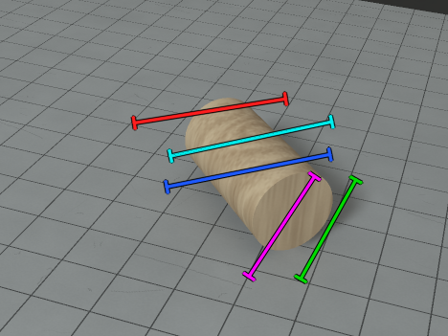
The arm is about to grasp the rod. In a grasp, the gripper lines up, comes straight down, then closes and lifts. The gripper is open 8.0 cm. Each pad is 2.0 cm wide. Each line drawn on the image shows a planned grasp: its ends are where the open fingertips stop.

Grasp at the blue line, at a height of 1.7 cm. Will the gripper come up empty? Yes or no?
No
